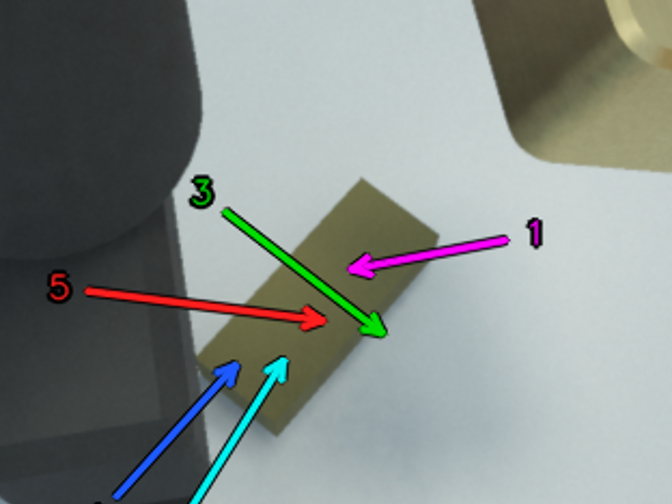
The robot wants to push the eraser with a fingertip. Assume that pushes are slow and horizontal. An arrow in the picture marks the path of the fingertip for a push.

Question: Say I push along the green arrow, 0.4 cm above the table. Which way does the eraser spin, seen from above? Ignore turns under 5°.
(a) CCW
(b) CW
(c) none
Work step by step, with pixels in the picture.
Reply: The push goes from (225, 212) to (381, 333).
In the picture, it goes mostly right.
The center of mass is at (320, 304).
The push's line passes above the center of mass.
Pushing right, above the center of mass, turns it clockwise.
Answer: b
